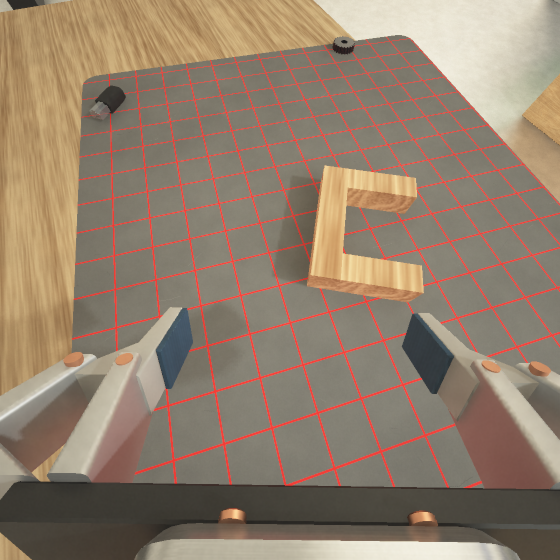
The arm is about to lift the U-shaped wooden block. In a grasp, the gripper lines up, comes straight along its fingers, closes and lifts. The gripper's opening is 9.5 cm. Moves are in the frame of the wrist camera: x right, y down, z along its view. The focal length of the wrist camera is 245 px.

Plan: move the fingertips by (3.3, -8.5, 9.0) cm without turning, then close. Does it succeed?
Yes.

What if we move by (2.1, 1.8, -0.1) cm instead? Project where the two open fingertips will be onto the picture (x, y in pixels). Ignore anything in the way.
(238, 367) and (454, 372)

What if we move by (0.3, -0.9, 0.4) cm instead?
(201, 305) and (409, 309)
